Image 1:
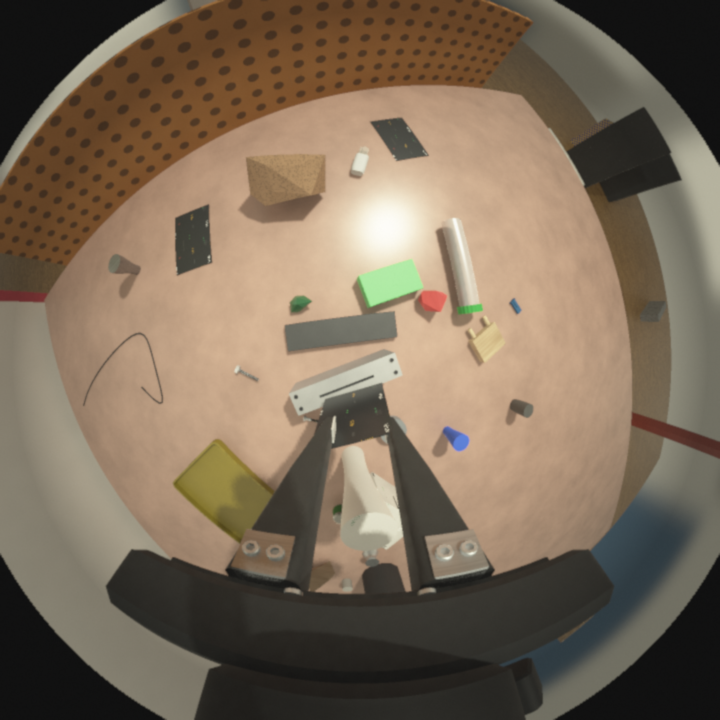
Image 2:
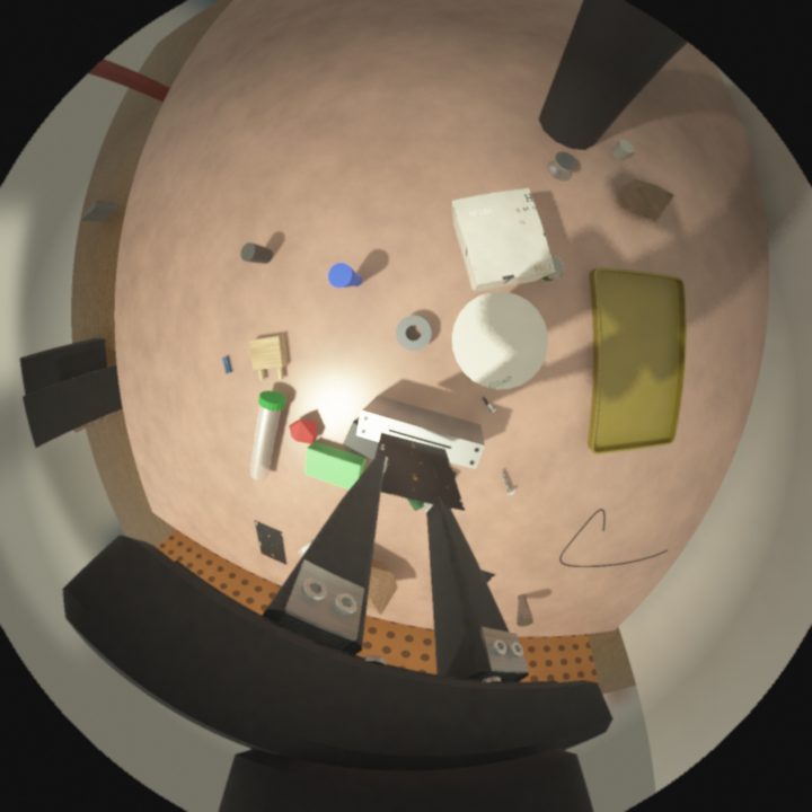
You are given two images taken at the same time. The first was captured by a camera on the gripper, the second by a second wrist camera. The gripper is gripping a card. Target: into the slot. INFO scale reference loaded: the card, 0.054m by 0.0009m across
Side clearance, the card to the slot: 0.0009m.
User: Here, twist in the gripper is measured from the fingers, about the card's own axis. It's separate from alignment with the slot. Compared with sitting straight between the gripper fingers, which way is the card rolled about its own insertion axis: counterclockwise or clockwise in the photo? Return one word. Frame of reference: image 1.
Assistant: counterclockwise

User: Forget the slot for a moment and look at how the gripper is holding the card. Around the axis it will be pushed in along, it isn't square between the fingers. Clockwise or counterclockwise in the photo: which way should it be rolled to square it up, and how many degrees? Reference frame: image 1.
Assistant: clockwise, 17 degrees

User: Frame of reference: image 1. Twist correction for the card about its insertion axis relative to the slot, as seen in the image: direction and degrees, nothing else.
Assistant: counterclockwise 2°

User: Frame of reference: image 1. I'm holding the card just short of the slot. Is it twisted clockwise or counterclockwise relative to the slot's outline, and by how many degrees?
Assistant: Clockwise, 2 degrees.

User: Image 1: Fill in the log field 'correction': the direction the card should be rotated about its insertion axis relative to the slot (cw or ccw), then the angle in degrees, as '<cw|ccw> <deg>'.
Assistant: ccw 2

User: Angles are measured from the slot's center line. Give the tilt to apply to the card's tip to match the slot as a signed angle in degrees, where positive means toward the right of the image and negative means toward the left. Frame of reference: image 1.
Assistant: -7°

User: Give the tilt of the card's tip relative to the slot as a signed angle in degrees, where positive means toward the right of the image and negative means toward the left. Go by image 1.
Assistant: +7°

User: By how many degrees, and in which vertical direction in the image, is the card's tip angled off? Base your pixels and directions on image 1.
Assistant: 8° up

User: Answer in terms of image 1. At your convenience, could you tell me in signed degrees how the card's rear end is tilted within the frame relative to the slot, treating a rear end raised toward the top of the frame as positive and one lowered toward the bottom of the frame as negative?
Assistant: -8°

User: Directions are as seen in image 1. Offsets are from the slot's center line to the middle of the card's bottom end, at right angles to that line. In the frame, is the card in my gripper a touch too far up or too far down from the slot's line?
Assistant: down

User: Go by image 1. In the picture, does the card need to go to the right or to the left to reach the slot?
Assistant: It needs to go to the left.

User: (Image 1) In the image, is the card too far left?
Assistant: No
